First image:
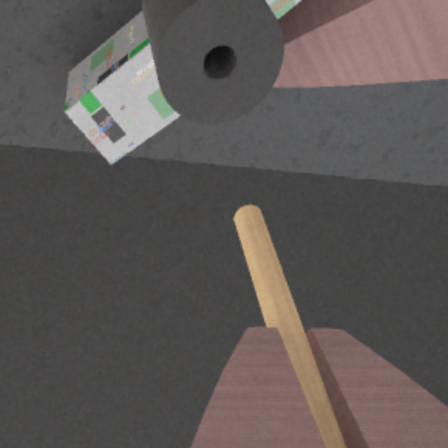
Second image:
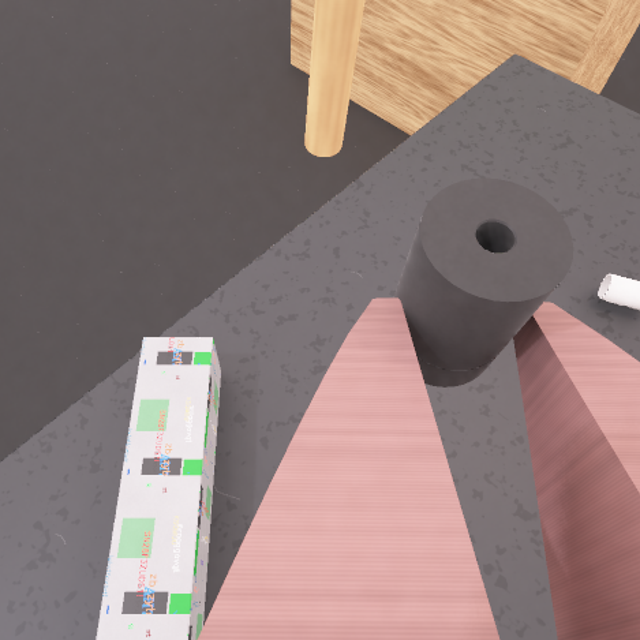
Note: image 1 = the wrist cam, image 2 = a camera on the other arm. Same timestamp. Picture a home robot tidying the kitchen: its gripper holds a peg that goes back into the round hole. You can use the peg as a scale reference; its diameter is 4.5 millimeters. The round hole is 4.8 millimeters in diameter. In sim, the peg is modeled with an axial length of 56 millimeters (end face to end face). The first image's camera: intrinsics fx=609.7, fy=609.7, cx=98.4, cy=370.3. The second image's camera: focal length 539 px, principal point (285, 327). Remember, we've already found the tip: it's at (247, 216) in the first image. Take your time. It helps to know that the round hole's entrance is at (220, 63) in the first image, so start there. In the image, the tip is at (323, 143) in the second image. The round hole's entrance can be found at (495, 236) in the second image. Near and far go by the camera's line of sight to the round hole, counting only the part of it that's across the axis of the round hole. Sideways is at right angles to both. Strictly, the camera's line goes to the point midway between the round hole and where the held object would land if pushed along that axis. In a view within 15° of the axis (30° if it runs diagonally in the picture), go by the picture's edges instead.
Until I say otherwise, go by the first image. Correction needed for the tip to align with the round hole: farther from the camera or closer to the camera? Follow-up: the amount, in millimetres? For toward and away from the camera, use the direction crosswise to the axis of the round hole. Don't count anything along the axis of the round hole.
closer, 22.8 mm

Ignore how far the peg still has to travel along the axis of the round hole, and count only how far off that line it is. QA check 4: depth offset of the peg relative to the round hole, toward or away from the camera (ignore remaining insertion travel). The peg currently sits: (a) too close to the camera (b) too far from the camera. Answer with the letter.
b
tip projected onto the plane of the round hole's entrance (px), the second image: (320, 182)
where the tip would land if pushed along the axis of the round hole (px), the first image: (240, 194)

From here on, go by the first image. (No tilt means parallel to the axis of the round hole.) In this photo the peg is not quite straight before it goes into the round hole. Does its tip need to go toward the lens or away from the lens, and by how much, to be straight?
Toward the lens, 2°

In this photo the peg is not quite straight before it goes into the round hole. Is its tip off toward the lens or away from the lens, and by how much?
Away from the lens, 2°
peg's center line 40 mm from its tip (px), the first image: (307, 397)
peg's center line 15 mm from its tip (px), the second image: (337, 24)
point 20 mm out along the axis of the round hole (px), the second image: (571, 103)
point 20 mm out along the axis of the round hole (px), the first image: (246, 128)
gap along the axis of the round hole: 6.9 mm
